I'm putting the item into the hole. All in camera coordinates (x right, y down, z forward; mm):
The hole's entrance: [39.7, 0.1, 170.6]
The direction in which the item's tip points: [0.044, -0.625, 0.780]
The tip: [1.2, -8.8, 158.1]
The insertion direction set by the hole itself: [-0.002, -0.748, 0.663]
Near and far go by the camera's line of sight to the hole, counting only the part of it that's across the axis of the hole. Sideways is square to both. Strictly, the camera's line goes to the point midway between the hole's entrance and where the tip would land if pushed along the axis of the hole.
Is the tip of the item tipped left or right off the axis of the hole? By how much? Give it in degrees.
Right, 1 degree

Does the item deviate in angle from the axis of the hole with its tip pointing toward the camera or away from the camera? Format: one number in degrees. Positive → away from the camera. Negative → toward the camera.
10

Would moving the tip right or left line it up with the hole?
Right

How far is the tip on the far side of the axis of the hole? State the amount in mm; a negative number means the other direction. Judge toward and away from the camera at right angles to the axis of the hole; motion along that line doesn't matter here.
-21.5
